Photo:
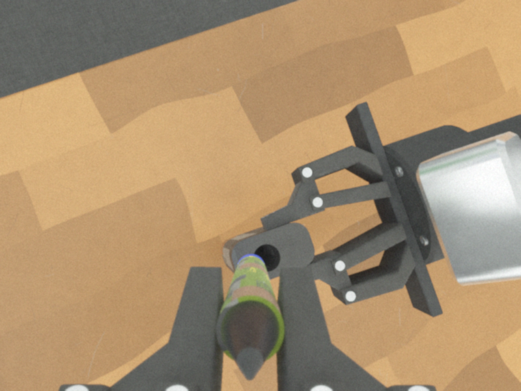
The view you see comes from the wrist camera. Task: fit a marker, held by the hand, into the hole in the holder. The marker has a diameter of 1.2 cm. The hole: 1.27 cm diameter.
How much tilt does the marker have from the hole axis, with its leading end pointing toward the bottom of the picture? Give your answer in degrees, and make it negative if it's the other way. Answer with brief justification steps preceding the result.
Leading end at (251, 267)
50 mm back along its center line: (250, 285)
If it were straight, that would be at (272, 280)
The difference has a component of 4.4 px toward the bottom of the picture
At about 3.31 px/mm, that's 4.4 / 3.31 = 1.3 mm
Its tail end leans asin(1.3 / 50) = 1° that way, so its leading end points toward the top of the picture
So: -1
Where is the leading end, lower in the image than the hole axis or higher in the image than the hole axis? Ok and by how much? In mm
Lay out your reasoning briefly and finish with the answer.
Leading end at (251, 267), hole at (266, 257)
Gap along the axis ≈ 11.5 mm
Pushed straight in, it lands at (247, 265)
Its miss has a component of 7.7 px toward the bottom of the picture
Scale that way ≈ 2.19 px/mm
Offset = 7.7 / 2.19 = 3.5 mm
So: Lower, 3.5 mm
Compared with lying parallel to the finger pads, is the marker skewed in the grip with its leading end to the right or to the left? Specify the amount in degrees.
0°
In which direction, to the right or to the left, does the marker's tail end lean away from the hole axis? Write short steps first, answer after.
Leading end at (251, 267)
50 mm back along its center line: (250, 285)
If it were straight, that would be at (272, 280)
The difference has a component of 21.7 px to the left
At about 3.21 px/mm, that's 21.7 / 3.21 = 6.8 mm
Its tail end leans asin(6.8 / 50) = 8° that way, so its leading end points to the right
So: Left
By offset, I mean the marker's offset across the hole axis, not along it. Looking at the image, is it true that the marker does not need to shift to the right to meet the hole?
No
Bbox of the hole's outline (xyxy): [253, 244, 280, 271]
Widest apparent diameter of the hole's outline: 28 px
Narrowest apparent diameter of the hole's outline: 27 px
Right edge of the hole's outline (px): (280, 257)
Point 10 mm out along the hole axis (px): (270, 259)
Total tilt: 8°
